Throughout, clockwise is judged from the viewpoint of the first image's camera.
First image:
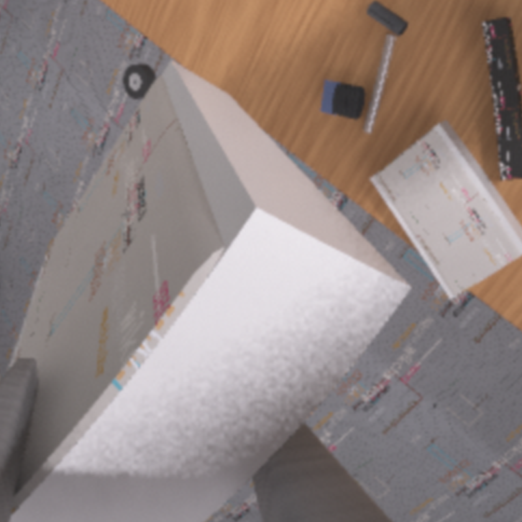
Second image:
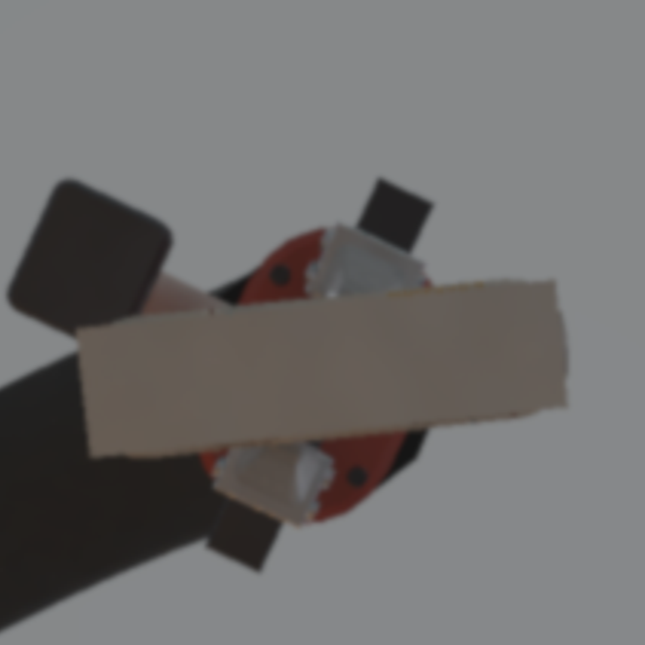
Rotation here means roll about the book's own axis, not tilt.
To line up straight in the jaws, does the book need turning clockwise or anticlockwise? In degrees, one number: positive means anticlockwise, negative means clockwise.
31.5
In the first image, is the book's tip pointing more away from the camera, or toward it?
away
